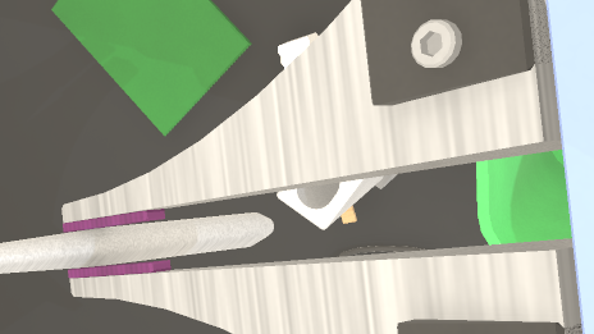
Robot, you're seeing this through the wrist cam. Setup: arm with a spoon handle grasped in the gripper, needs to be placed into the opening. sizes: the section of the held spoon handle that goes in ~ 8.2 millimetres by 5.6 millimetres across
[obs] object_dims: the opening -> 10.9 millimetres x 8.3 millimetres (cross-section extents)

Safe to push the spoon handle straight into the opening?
Not yet. Swing the spoon handle's back end 20 deg right and 8 deg toward the bottom of the picture, pivoting on its leading end. Turn it 15 deg counterclockwise, as seen from its back end. Then slide it straight in.

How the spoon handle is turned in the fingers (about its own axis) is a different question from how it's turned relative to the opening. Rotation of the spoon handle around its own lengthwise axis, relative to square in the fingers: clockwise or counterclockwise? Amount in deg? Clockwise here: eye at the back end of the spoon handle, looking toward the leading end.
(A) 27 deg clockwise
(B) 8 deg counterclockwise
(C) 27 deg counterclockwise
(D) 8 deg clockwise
C
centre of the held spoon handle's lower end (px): [264, 228]
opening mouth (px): [317, 187]
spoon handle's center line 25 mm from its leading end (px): [173, 238]
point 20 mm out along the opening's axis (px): [282, 214]
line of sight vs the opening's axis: 27 deg

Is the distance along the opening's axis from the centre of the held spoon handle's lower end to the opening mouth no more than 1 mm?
no
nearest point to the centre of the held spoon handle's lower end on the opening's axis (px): [264, 229]
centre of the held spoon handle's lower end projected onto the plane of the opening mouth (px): [318, 186]
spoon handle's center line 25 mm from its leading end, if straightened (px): [208, 272]
